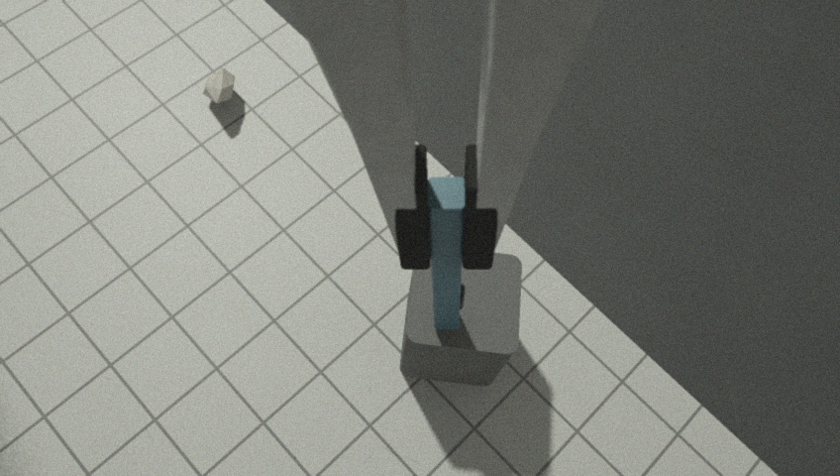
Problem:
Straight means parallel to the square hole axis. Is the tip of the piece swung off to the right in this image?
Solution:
Yes.
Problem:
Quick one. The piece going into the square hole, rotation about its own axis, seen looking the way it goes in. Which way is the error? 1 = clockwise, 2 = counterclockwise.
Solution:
2
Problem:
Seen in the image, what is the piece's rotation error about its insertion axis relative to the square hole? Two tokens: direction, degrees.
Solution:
anticlockwise 5
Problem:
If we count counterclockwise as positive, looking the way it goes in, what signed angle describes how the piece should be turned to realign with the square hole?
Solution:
-5°
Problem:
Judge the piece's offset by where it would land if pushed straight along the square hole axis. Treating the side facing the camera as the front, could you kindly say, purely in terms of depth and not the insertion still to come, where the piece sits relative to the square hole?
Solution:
In front of it
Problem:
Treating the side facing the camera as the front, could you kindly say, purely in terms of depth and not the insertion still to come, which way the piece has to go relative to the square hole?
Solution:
Toward the back
